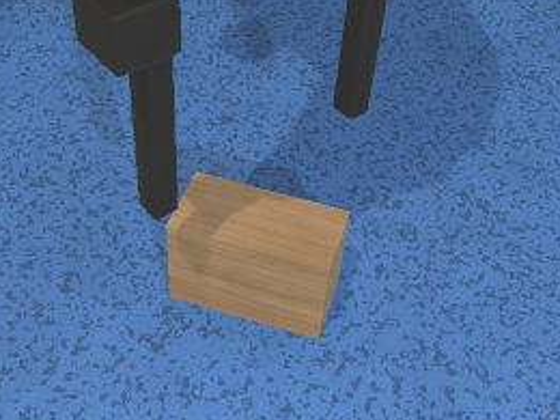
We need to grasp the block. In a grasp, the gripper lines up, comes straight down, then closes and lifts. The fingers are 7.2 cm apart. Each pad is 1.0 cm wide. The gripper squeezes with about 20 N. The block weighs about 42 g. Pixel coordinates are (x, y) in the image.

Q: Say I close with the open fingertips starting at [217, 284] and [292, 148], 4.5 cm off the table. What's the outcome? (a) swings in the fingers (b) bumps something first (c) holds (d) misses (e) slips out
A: d
